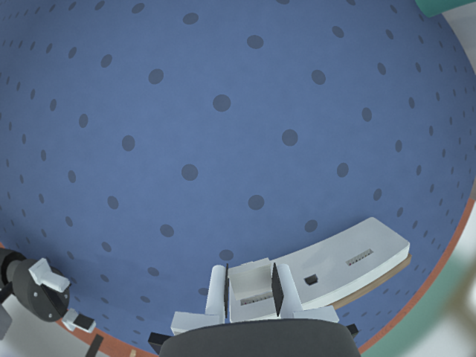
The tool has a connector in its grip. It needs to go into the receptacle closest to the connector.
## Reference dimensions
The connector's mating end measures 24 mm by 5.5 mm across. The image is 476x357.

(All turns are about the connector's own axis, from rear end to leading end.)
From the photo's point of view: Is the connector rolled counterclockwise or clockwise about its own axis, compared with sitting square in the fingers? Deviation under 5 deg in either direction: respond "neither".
Counterclockwise

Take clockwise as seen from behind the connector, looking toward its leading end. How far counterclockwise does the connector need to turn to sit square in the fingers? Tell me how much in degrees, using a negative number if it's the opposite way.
-12.2

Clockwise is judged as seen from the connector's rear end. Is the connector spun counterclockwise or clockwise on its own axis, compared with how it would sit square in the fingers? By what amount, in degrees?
12.2 deg counterclockwise
